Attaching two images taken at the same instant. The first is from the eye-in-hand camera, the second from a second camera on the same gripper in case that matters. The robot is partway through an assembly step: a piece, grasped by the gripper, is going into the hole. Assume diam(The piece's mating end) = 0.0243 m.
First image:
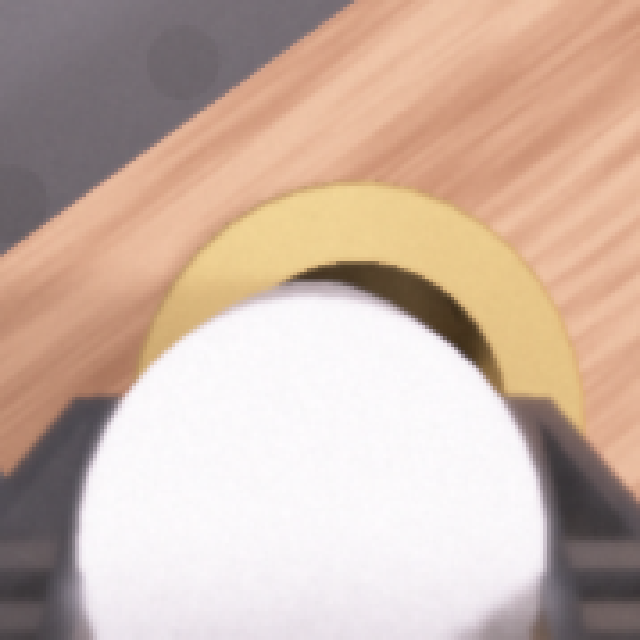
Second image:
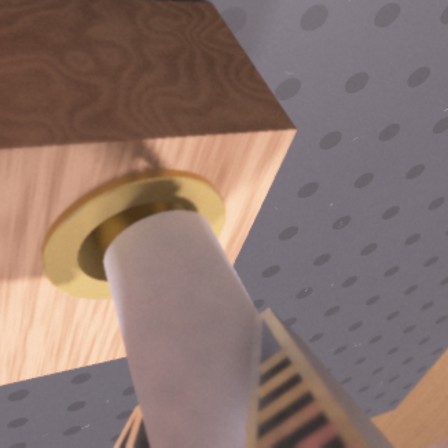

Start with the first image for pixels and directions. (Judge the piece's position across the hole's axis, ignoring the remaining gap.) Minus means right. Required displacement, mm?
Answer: -4 mm
